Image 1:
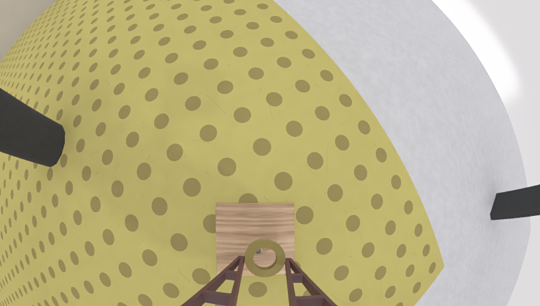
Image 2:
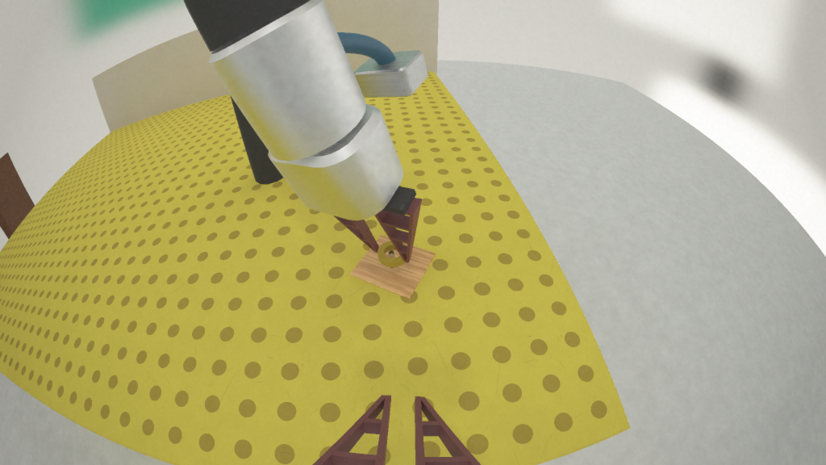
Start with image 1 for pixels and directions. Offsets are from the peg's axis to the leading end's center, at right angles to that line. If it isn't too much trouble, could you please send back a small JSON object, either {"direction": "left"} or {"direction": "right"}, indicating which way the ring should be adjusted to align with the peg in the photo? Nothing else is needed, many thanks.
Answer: {"direction": "left"}
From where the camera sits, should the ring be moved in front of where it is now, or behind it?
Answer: in front
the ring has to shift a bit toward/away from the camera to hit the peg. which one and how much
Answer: toward, 5.6 mm
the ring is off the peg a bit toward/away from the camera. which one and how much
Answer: away, 5.6 mm
